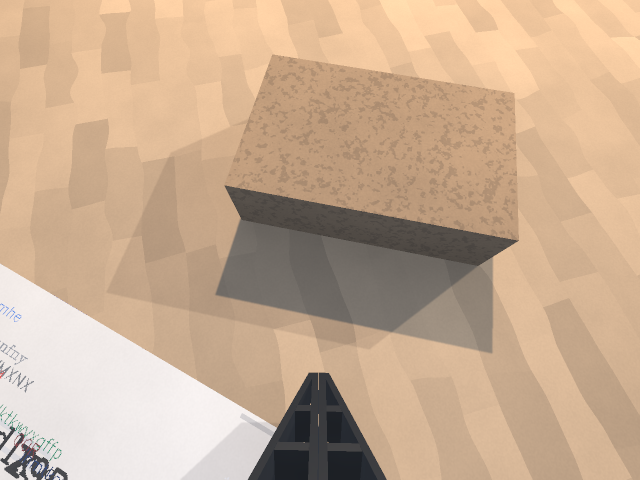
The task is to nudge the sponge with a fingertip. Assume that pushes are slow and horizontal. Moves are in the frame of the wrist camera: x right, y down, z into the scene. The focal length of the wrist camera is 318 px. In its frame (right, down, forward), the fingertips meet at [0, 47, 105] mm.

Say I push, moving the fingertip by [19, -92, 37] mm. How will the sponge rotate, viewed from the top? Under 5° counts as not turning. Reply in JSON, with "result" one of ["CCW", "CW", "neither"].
{"result": "CW"}
